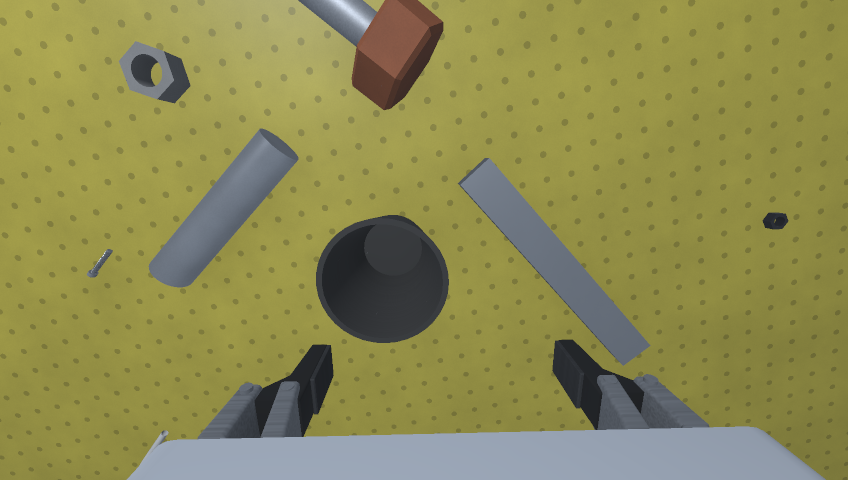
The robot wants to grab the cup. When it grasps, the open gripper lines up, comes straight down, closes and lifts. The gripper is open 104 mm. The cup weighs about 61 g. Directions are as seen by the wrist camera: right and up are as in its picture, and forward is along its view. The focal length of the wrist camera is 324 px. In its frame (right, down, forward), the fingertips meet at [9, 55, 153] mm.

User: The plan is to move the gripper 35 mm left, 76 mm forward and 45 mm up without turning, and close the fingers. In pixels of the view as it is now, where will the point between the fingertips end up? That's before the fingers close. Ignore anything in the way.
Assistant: [386, 254]

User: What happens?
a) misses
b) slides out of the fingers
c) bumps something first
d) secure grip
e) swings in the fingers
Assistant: d

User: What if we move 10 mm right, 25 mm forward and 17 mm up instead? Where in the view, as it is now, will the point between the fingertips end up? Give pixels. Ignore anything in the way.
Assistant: [459, 311]

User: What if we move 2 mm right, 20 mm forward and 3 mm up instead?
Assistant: [444, 337]

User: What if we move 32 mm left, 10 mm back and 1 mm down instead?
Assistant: [372, 368]

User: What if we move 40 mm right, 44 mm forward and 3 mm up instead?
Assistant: [505, 326]
